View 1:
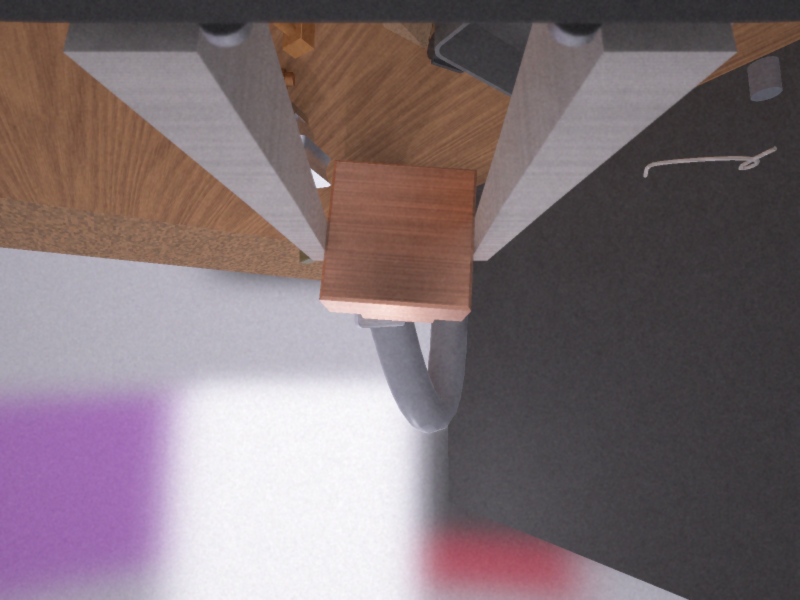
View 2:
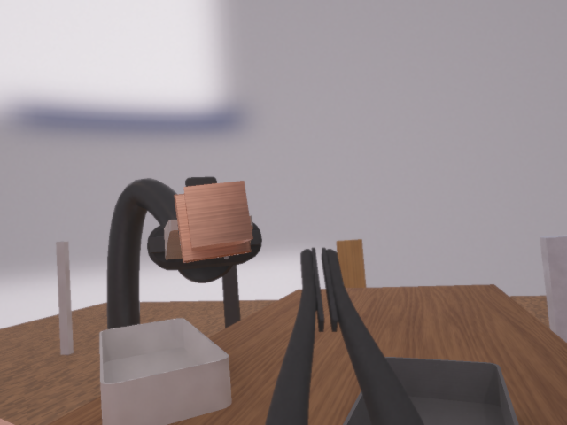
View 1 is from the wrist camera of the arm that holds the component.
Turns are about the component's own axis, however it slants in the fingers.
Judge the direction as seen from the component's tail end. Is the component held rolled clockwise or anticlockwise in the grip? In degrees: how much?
clockwise, 4°
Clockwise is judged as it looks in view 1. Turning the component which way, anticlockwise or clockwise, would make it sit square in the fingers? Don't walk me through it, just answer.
anticlockwise
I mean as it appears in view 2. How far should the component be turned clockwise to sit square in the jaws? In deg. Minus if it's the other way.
4
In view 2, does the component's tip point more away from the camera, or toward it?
toward
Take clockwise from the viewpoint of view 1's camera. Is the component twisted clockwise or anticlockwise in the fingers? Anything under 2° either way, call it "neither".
clockwise
